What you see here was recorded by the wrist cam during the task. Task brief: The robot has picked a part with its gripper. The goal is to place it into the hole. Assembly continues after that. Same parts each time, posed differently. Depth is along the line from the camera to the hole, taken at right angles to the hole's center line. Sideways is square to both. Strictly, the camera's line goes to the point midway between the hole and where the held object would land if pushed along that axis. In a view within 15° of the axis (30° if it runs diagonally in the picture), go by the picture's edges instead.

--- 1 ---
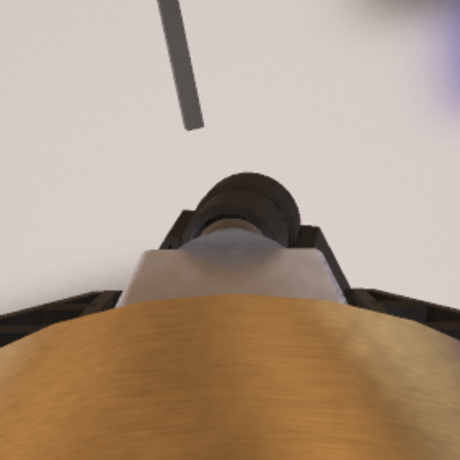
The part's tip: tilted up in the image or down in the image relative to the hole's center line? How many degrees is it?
0°

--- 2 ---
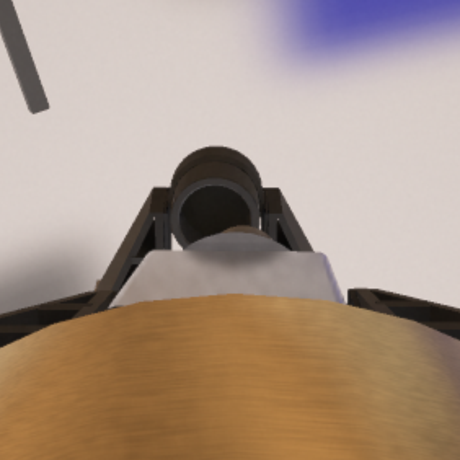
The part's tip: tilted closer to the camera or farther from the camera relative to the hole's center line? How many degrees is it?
5° farther

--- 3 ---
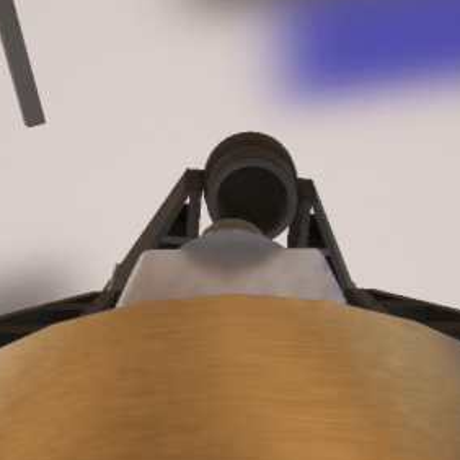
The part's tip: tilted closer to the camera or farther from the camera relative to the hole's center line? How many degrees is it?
0°

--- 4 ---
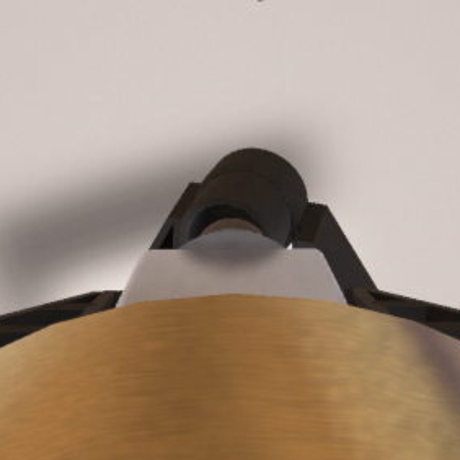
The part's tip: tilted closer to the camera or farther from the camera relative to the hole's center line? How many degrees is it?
18° farther
